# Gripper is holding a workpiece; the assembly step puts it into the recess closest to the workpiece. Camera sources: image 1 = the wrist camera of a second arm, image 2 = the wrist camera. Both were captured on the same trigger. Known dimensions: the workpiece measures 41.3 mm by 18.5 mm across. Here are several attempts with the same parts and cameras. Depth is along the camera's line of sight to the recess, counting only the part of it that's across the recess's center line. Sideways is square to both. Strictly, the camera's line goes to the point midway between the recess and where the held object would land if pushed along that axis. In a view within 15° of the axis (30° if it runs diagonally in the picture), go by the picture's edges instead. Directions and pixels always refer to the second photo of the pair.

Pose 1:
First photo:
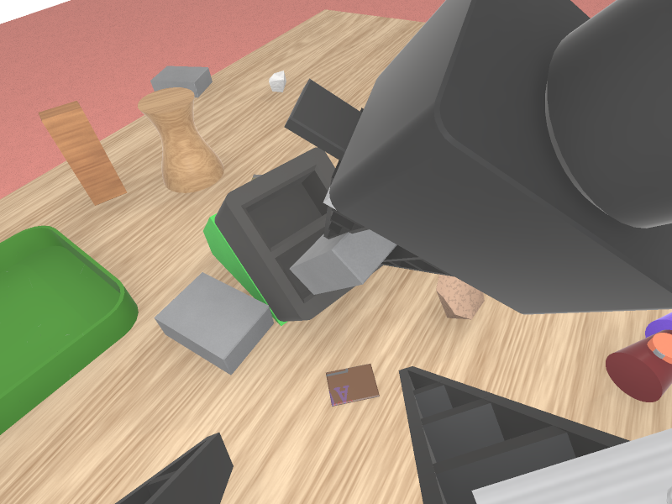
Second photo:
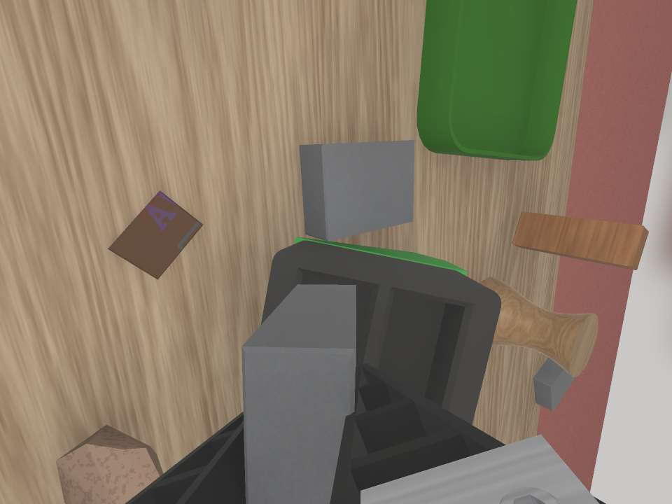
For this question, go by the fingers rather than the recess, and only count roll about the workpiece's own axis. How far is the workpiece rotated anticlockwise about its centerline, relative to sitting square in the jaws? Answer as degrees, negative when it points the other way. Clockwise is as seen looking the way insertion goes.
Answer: -20.8
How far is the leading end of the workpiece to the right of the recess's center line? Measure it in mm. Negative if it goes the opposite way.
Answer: 1.0
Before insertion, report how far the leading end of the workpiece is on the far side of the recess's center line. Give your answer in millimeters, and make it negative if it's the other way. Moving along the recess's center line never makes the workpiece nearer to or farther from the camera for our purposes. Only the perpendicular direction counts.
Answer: -4.3
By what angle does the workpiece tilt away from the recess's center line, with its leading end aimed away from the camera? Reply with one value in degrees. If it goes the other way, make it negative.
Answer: 0.0
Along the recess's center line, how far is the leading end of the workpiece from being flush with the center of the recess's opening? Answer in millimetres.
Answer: 11.5 mm

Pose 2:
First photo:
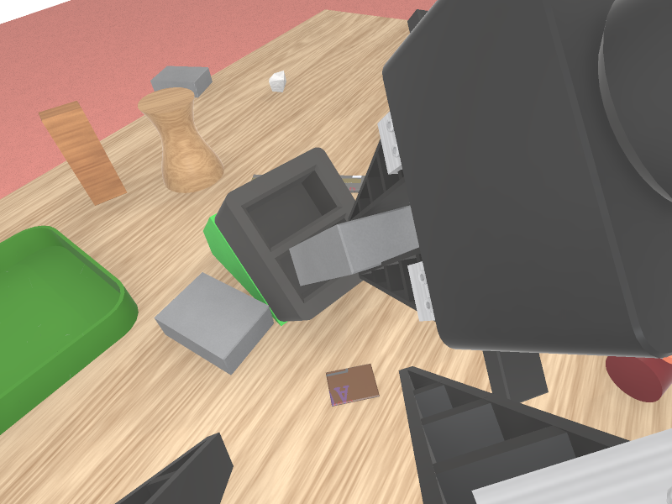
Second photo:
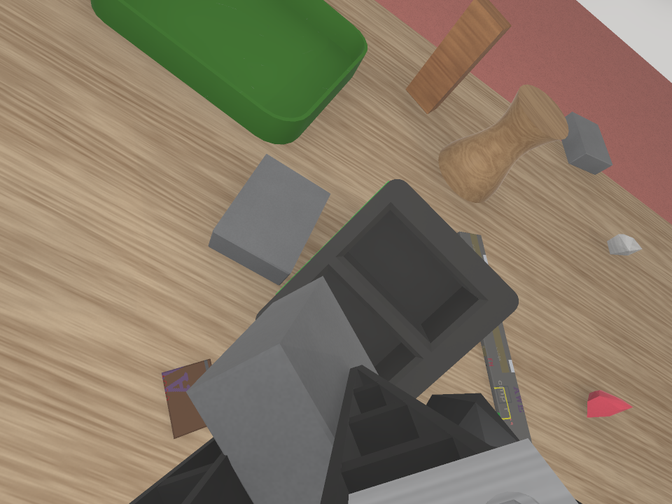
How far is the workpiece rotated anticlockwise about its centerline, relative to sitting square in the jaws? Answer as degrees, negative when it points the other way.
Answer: 8.1
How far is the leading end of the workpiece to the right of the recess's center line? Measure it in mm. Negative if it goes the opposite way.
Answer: -6.4
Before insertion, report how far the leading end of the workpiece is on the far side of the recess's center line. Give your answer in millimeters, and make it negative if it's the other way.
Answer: -5.0
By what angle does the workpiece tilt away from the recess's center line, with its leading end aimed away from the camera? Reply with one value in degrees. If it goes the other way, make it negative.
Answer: -1.2
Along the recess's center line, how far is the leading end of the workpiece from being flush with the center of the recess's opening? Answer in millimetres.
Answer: 24.4 mm

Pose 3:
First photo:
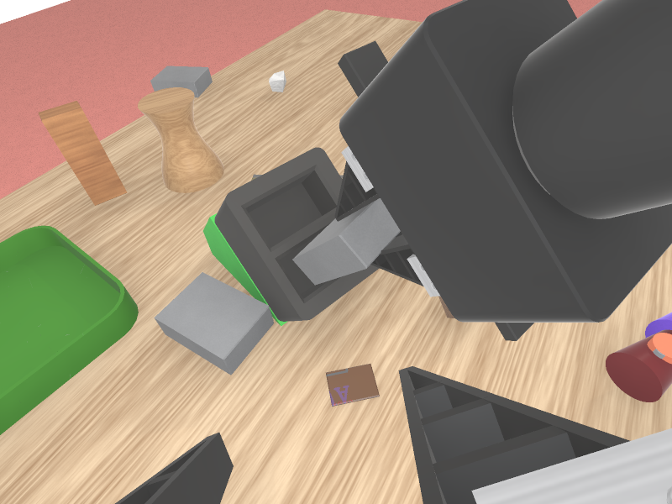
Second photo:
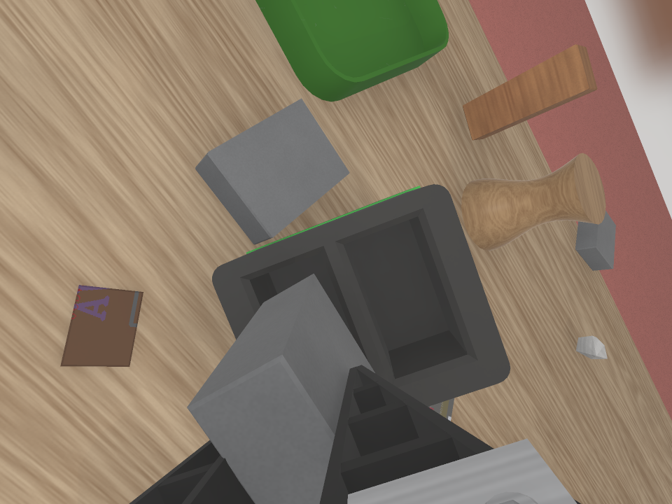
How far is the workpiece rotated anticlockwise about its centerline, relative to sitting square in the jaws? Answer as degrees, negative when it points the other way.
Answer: 9.6
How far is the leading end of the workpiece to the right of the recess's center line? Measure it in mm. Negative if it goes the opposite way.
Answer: 4.2
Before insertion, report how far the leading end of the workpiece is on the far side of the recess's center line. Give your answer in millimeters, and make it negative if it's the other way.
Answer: 0.1
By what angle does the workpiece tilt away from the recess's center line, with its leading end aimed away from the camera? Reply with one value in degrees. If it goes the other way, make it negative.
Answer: -2.7
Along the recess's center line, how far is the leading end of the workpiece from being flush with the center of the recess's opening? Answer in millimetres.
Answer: 1.4 mm

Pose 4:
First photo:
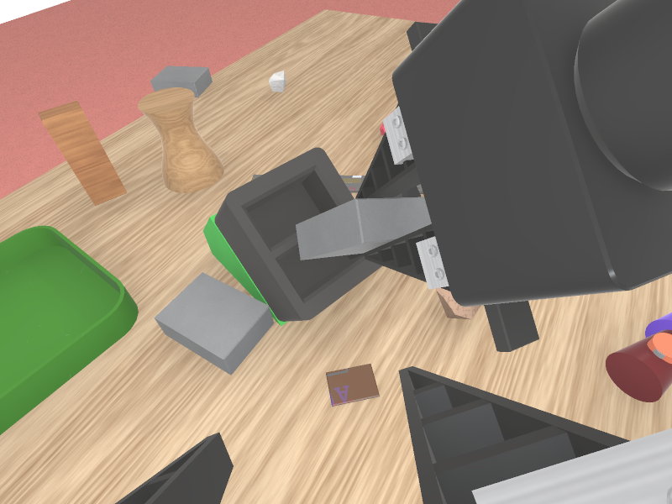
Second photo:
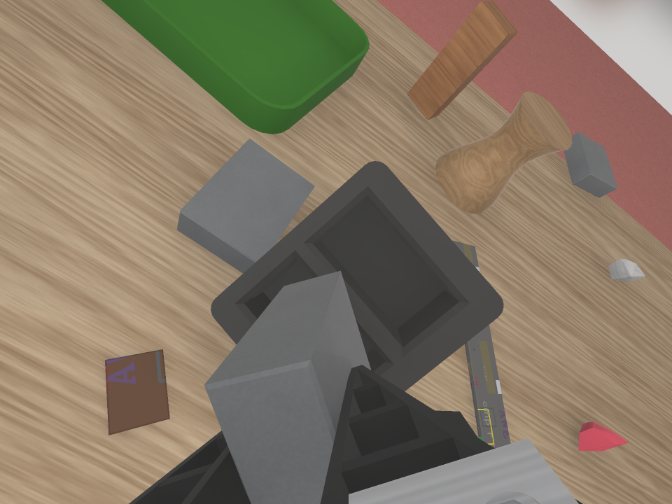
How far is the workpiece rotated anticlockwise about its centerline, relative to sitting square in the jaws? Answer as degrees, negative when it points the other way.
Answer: -4.4
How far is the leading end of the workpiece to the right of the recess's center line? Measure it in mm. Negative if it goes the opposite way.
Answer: 6.3
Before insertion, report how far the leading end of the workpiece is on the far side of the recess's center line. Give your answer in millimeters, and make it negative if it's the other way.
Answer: -4.3
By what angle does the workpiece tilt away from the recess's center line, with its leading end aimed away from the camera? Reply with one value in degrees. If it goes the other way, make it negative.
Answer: -7.5
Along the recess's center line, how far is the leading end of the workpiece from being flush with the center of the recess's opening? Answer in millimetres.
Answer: 9.4 mm

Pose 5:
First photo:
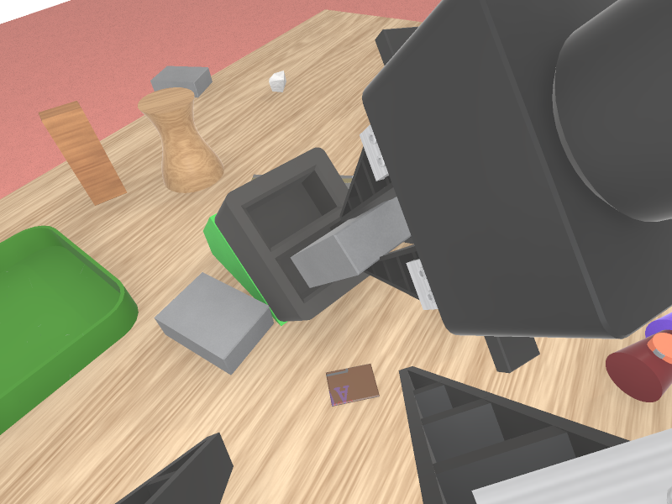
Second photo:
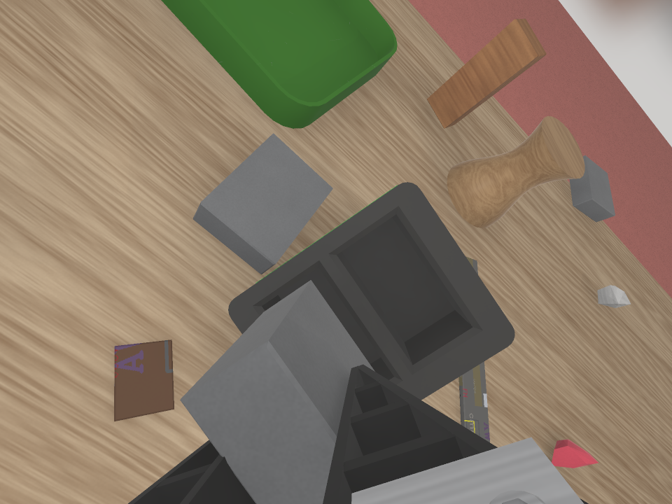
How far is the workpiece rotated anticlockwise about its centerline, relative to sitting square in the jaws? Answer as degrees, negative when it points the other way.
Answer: 13.7
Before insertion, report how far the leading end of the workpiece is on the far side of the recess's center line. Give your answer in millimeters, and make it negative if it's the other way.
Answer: -2.5
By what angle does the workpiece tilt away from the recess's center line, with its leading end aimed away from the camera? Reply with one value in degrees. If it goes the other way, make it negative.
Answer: -0.3
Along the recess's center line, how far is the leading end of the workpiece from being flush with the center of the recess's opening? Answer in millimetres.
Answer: 11.7 mm

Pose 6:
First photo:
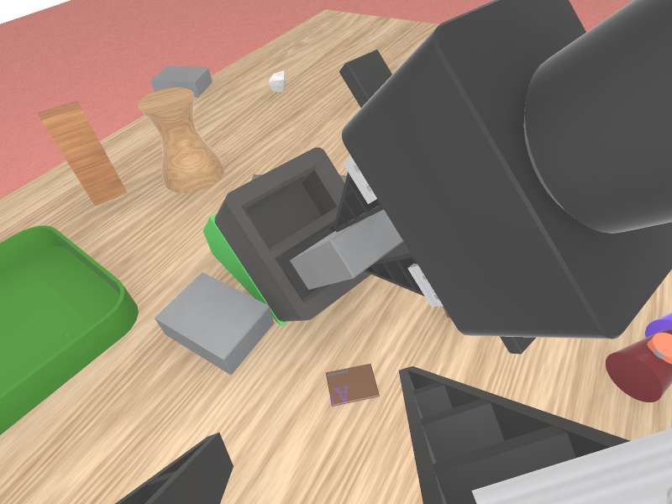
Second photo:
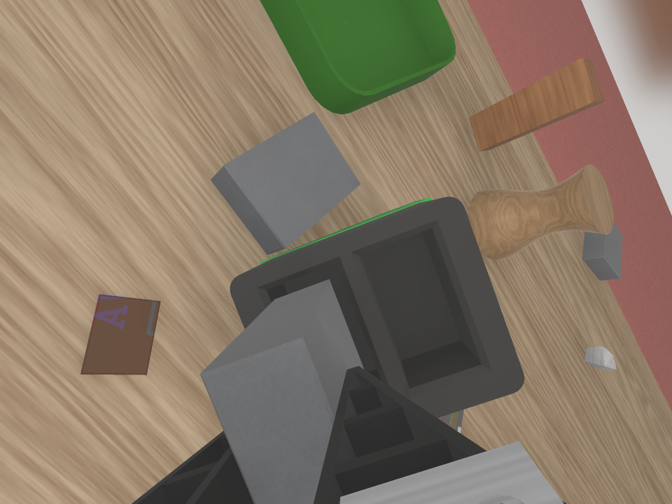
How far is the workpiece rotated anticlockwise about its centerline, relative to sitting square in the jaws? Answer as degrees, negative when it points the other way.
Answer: 0.0
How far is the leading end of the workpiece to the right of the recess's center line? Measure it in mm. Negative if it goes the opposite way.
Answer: 0.0
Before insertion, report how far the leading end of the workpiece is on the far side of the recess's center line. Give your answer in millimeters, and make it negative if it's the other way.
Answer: 0.0
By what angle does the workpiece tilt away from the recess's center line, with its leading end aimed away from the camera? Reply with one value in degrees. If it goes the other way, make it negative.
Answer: 0.0
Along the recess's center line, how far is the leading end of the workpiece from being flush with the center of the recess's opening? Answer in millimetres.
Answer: 2.8 mm
